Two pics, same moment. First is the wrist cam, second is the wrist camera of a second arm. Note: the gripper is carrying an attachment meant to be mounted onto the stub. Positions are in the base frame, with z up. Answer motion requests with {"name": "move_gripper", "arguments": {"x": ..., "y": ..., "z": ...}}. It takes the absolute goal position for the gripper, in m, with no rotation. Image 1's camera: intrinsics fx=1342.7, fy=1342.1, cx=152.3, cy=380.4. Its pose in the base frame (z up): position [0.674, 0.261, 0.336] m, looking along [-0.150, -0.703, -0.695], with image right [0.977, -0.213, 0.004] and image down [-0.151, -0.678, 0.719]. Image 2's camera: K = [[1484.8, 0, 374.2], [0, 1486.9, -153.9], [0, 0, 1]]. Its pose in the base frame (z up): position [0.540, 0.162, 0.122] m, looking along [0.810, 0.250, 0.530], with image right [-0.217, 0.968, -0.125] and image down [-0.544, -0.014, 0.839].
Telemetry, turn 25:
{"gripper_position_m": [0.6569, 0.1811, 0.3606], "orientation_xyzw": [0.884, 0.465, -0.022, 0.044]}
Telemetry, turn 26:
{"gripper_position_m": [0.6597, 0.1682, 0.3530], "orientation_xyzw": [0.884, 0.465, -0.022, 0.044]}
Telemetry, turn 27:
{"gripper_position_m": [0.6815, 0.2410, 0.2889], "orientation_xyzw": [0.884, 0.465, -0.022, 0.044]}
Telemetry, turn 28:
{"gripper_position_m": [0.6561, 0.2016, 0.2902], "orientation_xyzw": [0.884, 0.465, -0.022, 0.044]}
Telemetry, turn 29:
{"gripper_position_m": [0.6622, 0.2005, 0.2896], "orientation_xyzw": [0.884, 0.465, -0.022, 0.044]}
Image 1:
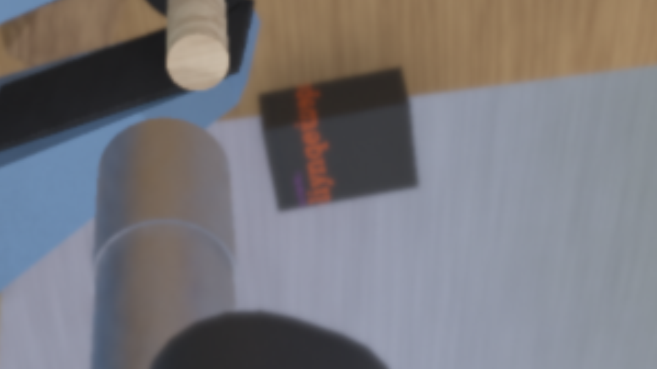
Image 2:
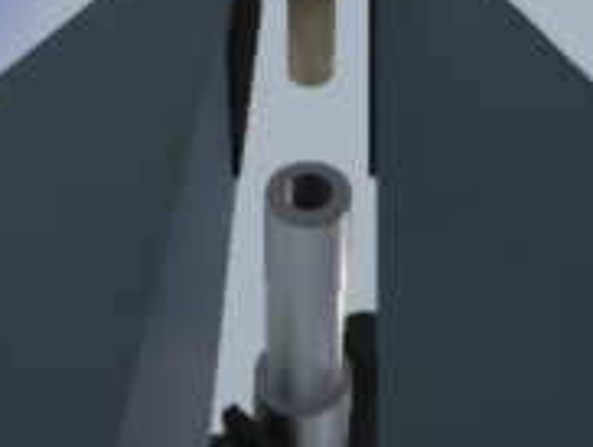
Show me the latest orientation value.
[0.884, 0.465, -0.022, 0.044]
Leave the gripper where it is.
{"name": "move_gripper", "arguments": {"x": 0.6622, "y": 0.2005, "z": 0.2896}}
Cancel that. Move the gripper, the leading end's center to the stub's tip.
{"name": "move_gripper", "arguments": {"x": 0.6652, "y": 0.1996, "z": 0.2734}}
